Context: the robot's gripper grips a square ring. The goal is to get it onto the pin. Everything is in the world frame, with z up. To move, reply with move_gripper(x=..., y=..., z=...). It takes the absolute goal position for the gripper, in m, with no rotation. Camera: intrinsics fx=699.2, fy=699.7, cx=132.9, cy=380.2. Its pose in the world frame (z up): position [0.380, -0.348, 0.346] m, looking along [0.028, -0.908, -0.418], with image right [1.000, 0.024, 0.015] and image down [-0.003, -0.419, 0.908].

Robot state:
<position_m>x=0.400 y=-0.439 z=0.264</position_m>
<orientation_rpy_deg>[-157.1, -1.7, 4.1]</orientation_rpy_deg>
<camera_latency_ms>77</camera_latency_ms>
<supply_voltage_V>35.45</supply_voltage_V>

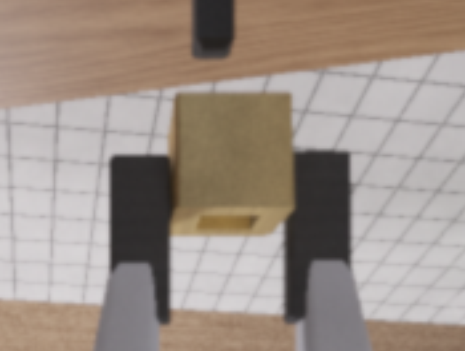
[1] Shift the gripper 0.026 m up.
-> move_gripper(x=0.400, y=-0.439, z=0.290)
